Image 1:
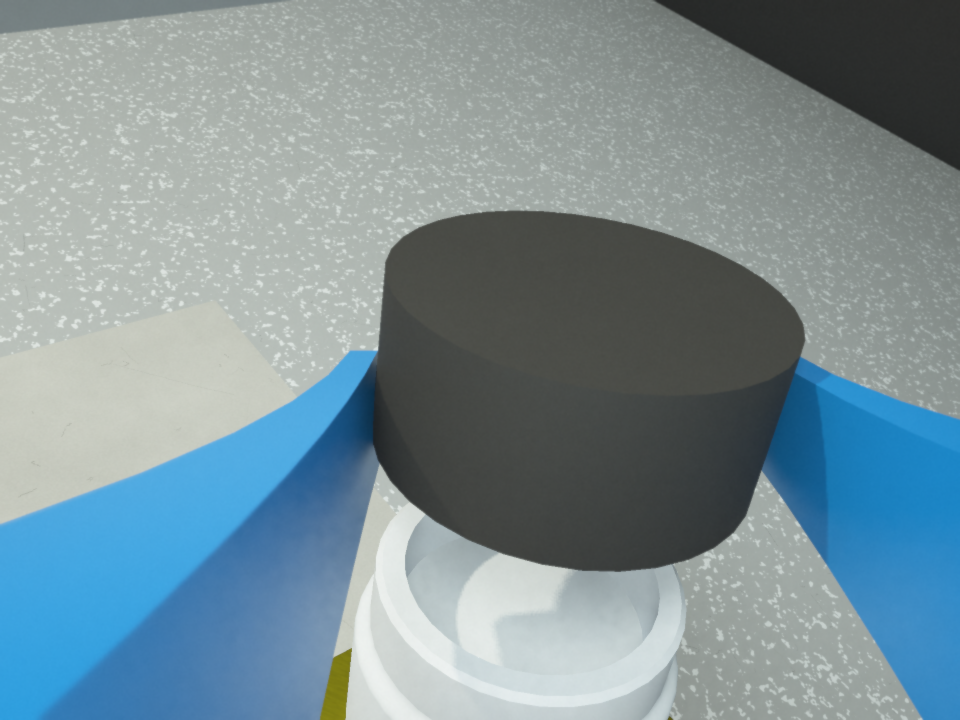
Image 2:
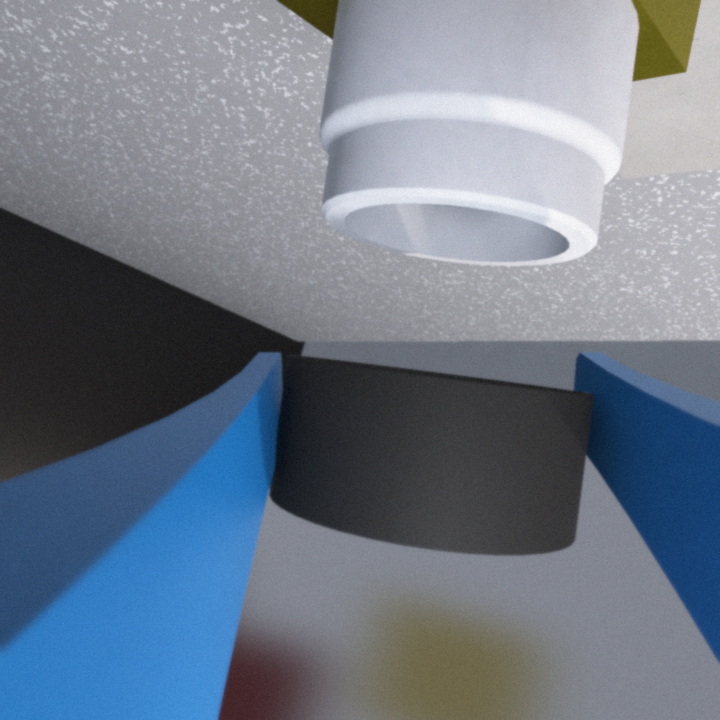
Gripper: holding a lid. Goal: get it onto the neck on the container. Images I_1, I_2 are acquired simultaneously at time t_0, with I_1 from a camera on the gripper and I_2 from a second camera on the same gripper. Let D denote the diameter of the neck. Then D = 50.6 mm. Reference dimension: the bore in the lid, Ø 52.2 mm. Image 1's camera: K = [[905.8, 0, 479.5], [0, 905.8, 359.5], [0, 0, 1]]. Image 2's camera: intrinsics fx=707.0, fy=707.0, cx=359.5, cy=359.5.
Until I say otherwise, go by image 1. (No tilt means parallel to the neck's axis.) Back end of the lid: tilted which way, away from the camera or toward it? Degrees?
Away from the camera, 3°

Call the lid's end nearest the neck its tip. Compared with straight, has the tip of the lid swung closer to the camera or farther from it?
closer
